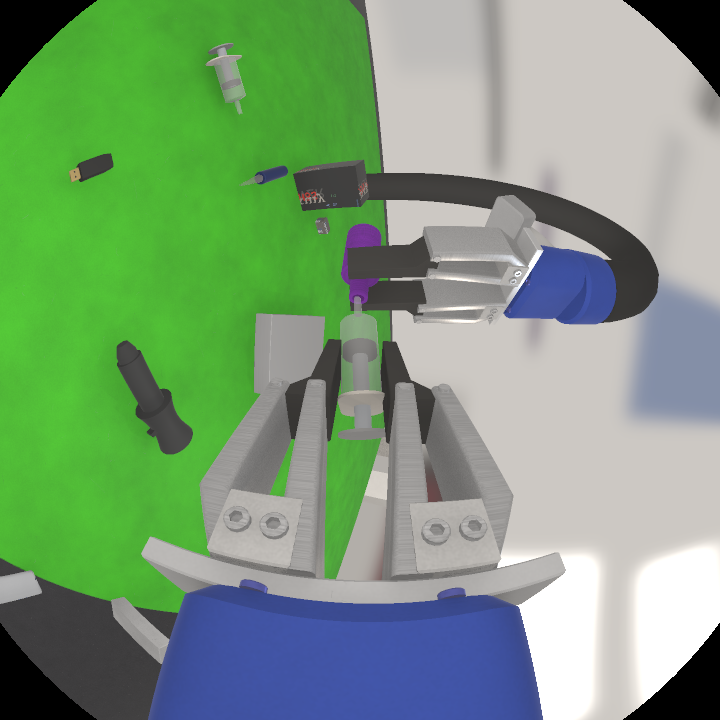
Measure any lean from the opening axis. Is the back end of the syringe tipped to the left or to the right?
right
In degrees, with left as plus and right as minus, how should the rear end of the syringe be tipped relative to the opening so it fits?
+6.5°
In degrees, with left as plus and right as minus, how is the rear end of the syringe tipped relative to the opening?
-6.5°
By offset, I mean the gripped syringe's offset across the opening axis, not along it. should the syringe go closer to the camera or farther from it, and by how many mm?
farther from the camera, 7.3 mm
